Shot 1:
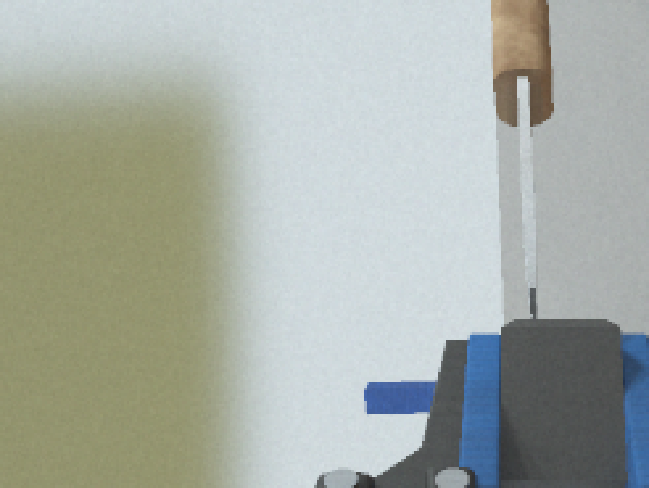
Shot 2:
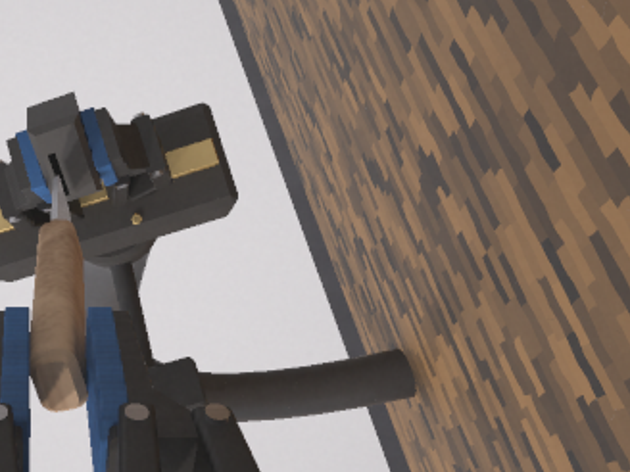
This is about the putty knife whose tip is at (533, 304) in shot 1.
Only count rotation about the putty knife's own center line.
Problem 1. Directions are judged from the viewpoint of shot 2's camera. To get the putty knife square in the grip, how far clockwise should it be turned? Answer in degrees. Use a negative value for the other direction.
17

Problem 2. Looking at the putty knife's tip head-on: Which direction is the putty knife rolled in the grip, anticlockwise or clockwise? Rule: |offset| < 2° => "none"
Clockwise
